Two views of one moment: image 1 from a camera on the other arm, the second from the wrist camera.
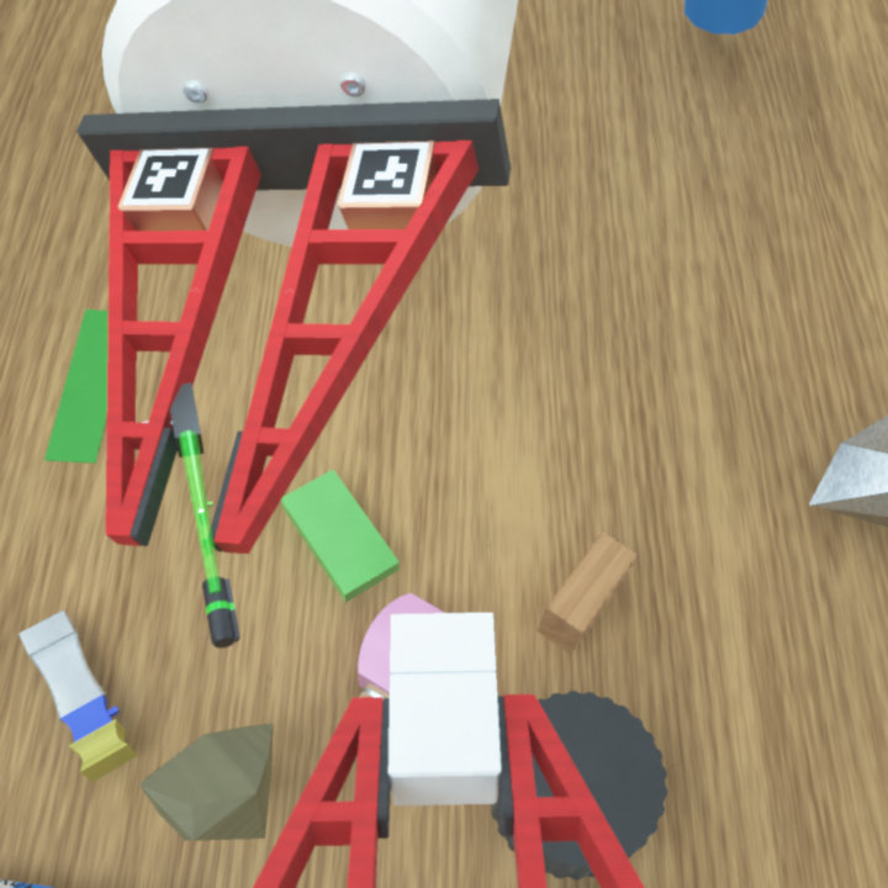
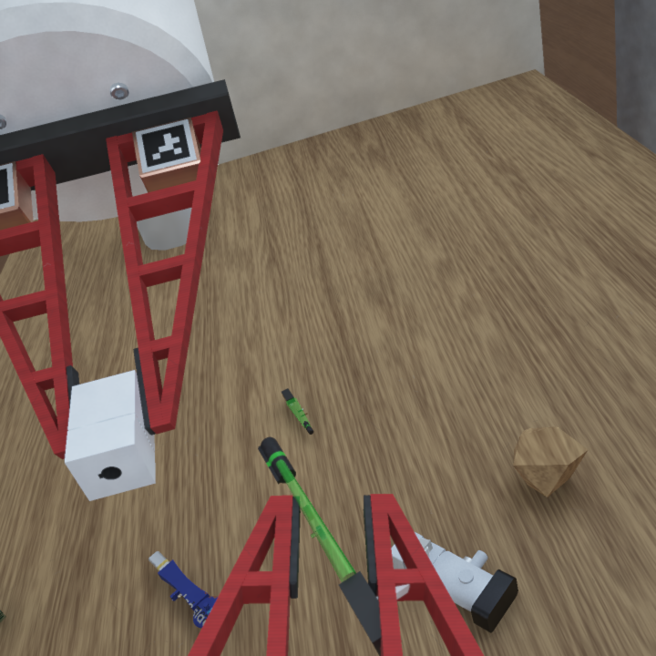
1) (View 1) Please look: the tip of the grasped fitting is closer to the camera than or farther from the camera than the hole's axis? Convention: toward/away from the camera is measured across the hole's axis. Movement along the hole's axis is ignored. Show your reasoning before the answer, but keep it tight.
View 1: tip at (224, 643), hole at (442, 634)
View 2: tip at (267, 442), hole at (111, 473)
Let g be the gap along the axis, d the offset away from view 1's camera, and s the offset to the right in view 1
s ≈ -33.8 mm
In view 1 it looks -0.8 mm out along the axis: 0.9 g - 0.43 d - 0.05 s = -0.8
In view 2 it looks -6.0 mm out along the axis: 0.76 g + 0.57 d + 0.31 s = -6.0
Solving: g = 0.6 mm, d = 7.1 mm
So: Farther
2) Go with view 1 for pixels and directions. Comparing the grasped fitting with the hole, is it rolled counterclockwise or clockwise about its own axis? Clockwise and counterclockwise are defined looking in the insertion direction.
Counterclockwise
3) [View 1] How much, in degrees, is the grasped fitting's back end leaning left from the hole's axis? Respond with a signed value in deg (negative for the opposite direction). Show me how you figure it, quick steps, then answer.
Tip at (224, 643)
30 mm back along its center line: (197, 491)
If it were straight, that would be at (244, 485)
The difference has a component of 45.9 px left
At about 5.8 px/mm, that's 45.9 / 5.8 = 7.9 mm
Its back end leans asin(7.9 / 30) = 15° that way, so its tip points right
So: +15
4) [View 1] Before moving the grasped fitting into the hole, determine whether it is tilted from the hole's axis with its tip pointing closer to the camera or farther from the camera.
Closer
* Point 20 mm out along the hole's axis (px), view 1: (440, 524)
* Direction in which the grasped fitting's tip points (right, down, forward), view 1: [0.28, 0.77, -0.57]
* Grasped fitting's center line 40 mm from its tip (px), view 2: (352, 583)
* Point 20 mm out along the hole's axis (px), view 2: (108, 551)
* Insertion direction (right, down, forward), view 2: [-0.20, -0.62, 0.76]
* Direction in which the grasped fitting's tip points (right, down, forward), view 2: [-0.45, -0.53, 0.72]
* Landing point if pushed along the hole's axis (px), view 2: (267, 440)
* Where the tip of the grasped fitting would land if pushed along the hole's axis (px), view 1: (223, 646)
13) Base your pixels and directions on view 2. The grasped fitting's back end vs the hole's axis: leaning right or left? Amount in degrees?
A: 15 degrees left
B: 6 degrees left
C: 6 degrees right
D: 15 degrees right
D
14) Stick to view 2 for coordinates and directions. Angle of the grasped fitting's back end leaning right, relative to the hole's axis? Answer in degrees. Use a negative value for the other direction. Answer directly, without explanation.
+15
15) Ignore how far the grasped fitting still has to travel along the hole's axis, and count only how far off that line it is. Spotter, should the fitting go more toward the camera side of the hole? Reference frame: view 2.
No
